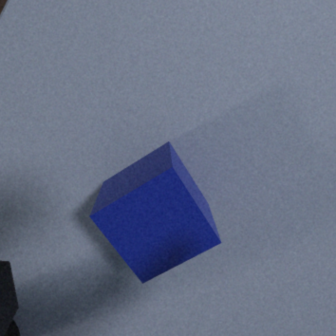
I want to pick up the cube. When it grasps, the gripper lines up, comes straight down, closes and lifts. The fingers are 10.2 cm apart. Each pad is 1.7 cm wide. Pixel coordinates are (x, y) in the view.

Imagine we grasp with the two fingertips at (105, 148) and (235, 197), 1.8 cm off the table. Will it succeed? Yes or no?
No
